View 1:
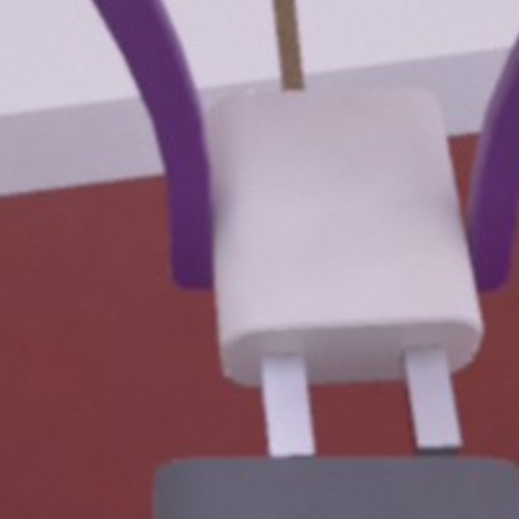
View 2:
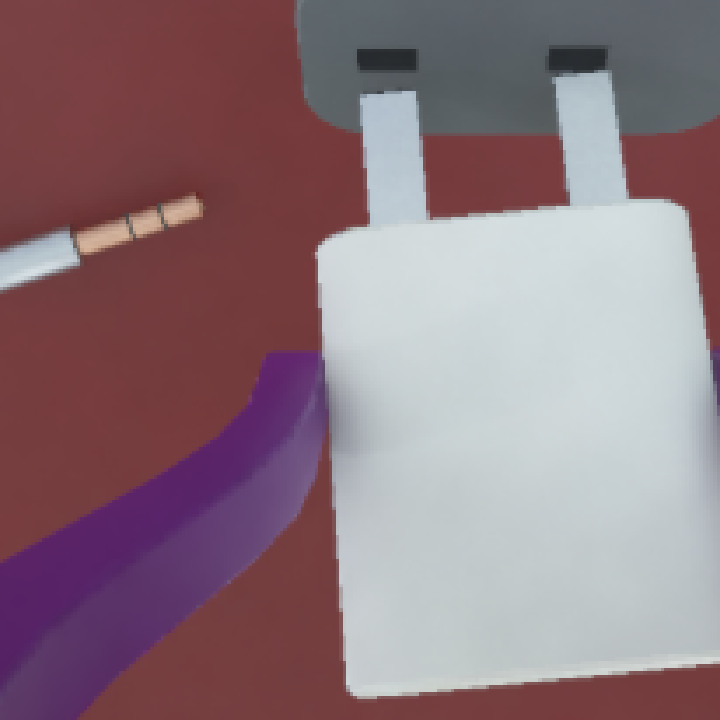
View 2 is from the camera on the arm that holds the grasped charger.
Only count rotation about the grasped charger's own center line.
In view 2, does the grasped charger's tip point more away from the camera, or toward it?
away
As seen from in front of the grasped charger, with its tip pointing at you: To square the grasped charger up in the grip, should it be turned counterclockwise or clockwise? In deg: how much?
counterclockwise, 2 degrees
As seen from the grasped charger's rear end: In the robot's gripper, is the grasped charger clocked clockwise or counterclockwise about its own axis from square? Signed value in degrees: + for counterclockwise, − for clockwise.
2
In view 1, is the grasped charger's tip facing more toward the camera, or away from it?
toward
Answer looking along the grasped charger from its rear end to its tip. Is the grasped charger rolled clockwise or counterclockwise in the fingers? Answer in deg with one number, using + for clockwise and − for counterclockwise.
-2
